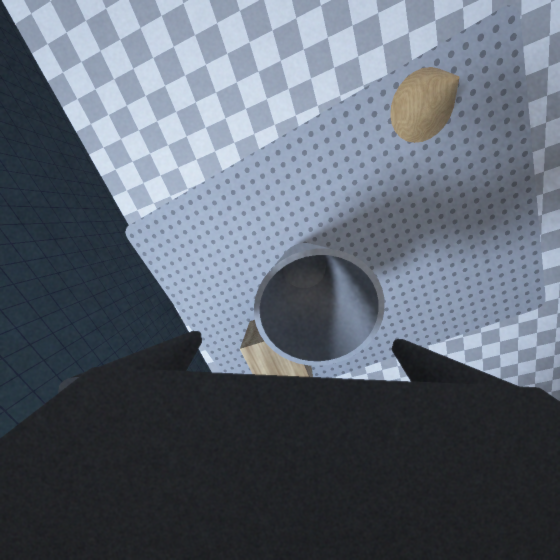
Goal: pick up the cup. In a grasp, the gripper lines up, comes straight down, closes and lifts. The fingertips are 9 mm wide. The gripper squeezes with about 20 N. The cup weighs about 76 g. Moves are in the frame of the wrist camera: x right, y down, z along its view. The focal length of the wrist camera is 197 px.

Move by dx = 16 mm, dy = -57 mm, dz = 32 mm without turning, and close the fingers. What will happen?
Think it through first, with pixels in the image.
Open fingertips: (243, 239) and (389, 243)
Their height above the table: 81 mm
Way in: clear.
The fingers overlap it by 29 mm from their tips.
They meet a corner or a slope.
That's too steep for friction to hold.
Answer: It slips out as the fingers close.

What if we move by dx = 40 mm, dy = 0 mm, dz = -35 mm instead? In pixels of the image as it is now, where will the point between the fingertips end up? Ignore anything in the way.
(422, 373)

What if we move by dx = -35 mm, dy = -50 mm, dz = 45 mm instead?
(244, 254)

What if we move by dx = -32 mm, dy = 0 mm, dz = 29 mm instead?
(243, 327)

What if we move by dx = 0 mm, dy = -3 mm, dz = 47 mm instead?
(290, 317)

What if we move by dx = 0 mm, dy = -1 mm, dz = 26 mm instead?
(292, 327)

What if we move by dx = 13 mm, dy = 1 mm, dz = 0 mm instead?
(321, 343)

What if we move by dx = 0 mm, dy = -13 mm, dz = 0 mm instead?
(295, 315)

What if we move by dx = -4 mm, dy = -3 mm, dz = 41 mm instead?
(285, 320)
